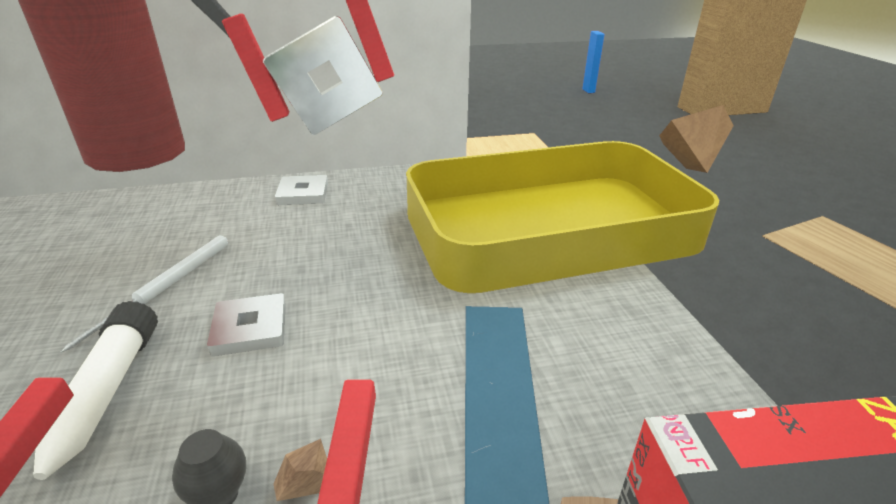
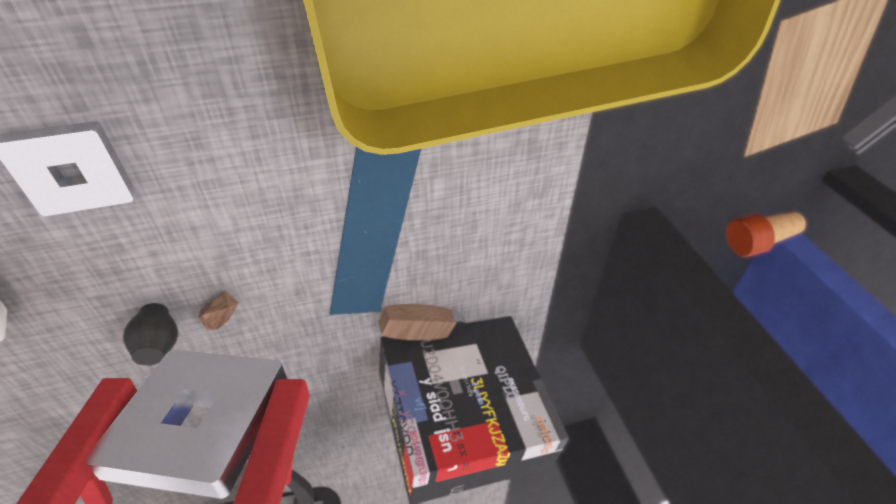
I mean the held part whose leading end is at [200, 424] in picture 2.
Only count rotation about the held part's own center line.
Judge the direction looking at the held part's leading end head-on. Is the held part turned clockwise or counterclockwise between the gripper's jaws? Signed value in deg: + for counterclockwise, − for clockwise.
9
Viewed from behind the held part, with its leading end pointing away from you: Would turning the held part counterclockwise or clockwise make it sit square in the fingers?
counterclockwise
